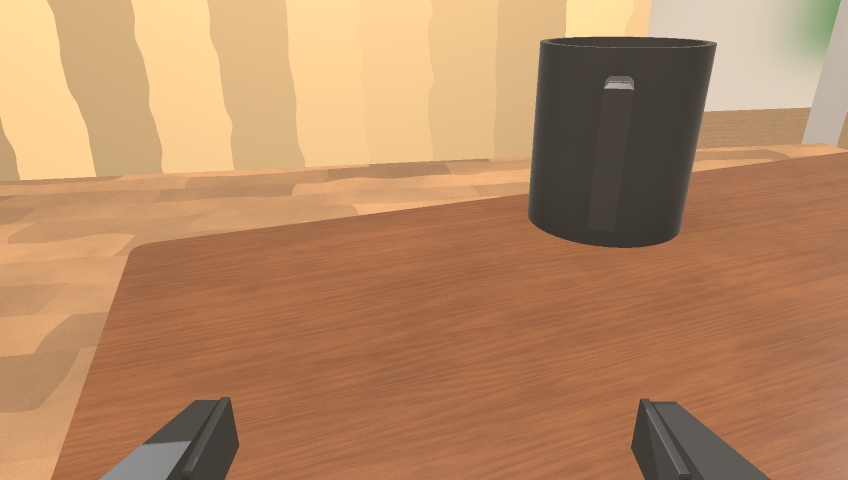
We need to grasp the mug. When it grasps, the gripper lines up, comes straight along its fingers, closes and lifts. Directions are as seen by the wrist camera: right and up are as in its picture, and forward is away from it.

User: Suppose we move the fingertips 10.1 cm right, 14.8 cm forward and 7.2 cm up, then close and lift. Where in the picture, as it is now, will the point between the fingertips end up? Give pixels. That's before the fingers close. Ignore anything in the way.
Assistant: (637, 169)

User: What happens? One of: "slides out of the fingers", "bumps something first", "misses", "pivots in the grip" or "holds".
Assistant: holds

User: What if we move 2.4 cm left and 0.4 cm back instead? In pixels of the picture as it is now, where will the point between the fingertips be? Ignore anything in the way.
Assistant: (315, 428)
